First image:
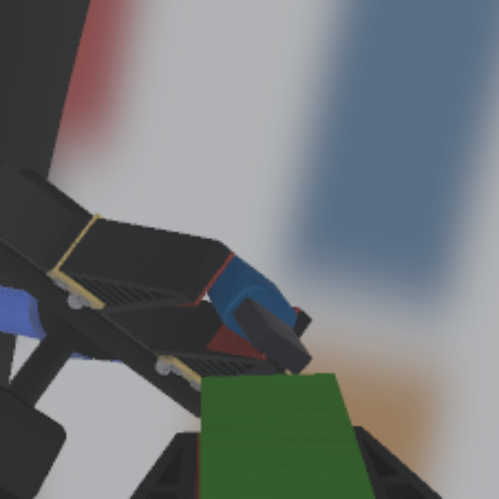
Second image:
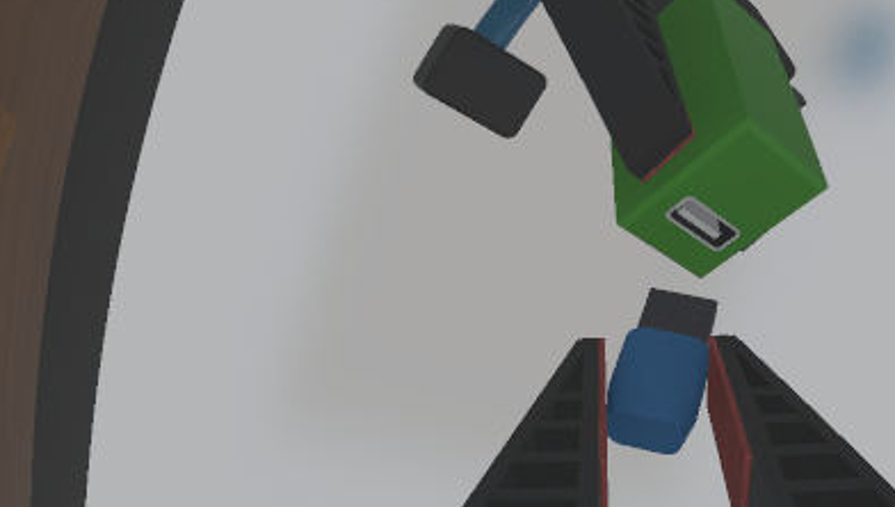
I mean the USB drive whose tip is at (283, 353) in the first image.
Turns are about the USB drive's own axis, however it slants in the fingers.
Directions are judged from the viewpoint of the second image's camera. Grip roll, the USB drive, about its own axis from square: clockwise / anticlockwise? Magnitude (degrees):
1° clockwise

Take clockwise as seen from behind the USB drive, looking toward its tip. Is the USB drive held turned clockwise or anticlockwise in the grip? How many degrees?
1° clockwise

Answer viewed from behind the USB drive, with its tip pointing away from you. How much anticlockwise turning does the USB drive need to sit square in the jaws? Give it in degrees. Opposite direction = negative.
+1
